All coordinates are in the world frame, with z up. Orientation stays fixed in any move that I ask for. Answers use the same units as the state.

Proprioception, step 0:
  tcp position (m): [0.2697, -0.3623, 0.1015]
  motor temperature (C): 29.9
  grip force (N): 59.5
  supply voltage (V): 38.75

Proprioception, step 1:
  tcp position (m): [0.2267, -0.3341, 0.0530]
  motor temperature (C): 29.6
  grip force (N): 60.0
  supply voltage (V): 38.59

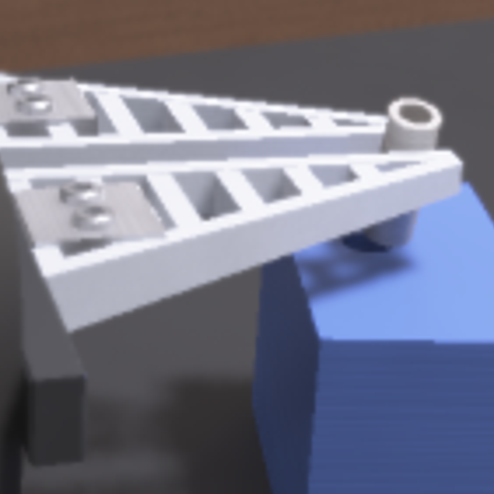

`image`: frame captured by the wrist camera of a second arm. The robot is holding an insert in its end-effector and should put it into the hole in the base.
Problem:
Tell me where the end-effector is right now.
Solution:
[0.2267, -0.3341, 0.0530]
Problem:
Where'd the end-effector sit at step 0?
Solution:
[0.2697, -0.3623, 0.1015]
